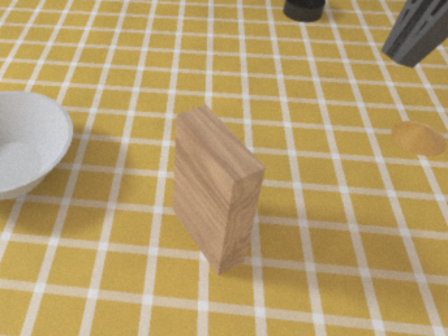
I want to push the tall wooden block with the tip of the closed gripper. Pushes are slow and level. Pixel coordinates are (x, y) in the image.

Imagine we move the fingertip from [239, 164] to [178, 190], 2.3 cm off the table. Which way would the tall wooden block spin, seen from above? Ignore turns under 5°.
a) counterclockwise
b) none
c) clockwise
a
